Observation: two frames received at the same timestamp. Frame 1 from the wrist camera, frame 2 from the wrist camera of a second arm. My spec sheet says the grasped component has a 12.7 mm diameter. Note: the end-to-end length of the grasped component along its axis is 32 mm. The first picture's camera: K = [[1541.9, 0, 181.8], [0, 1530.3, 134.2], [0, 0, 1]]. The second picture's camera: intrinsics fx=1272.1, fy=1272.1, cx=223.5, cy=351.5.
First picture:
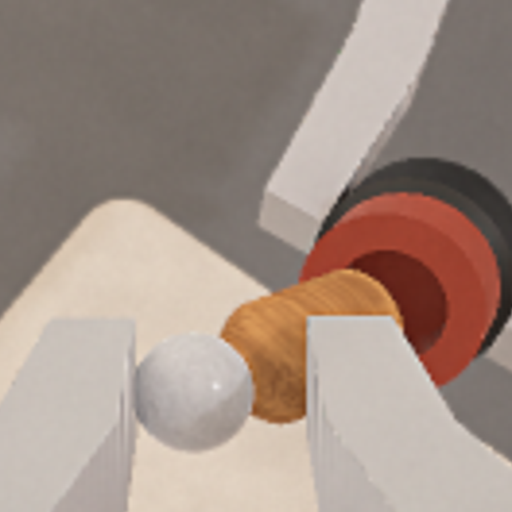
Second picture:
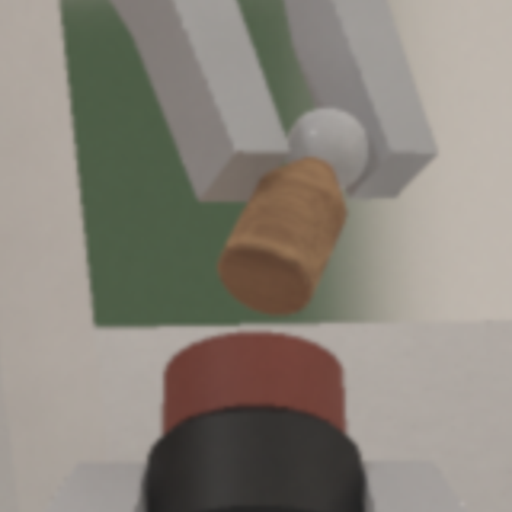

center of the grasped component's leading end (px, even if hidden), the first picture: [356, 327]
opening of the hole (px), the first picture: [389, 305]
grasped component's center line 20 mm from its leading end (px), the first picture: [236, 375]
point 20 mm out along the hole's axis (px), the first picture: [346, 365]
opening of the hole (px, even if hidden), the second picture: [253, 378]
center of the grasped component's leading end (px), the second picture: [263, 282]
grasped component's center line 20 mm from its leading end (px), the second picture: [312, 179]
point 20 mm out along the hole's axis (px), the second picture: [252, 245]
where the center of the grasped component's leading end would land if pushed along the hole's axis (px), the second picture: [264, 373]
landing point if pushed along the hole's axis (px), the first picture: [384, 290]
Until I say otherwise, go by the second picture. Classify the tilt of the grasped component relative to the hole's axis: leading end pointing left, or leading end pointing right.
left
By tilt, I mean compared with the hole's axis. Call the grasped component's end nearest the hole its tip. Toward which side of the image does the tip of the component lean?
Left
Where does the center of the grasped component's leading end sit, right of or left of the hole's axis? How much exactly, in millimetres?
1.4 mm right
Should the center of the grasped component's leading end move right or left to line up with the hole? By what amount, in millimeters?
1.4 mm left
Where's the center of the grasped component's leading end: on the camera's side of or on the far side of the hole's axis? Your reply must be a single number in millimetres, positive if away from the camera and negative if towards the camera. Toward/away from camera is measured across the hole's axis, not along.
-1.3
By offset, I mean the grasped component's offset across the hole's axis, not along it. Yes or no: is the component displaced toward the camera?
Yes
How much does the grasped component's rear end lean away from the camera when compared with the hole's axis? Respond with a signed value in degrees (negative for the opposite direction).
8.7
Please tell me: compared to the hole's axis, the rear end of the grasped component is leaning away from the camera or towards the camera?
away
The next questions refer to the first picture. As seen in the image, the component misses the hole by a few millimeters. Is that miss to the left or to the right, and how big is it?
To the left, 0.7 mm
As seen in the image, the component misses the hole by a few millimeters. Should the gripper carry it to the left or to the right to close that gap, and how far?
To the right, 0.7 mm
